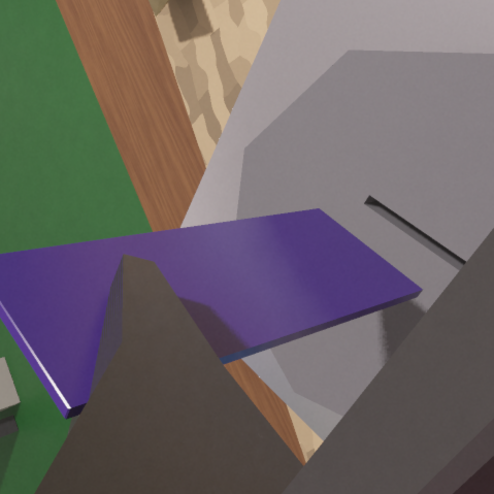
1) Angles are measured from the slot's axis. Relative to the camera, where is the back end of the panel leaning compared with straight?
Away from the camera
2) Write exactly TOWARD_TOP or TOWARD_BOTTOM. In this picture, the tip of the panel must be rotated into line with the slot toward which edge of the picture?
TOWARD_TOP
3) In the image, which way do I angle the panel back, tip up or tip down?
Tip up
